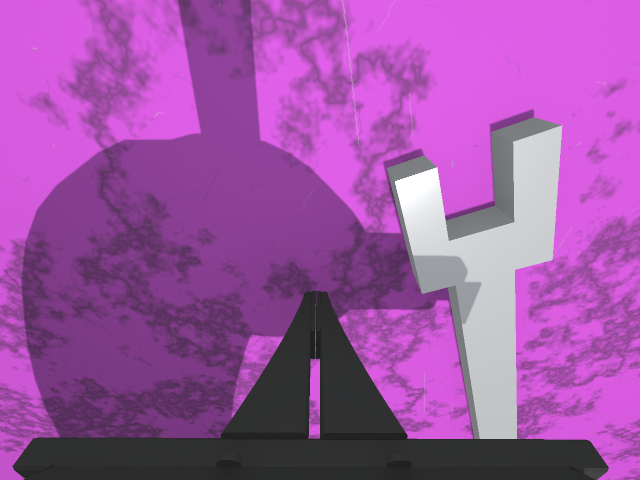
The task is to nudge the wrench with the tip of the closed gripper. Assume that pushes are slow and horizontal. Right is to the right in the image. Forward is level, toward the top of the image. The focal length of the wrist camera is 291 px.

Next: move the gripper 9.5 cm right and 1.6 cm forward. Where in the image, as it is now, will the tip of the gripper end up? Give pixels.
(584, 272)

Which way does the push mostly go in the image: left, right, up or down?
right

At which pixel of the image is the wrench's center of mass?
(487, 365)

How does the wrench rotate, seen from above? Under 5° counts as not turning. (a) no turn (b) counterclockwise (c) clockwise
c

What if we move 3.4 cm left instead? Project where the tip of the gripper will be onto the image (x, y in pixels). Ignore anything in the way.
(227, 305)
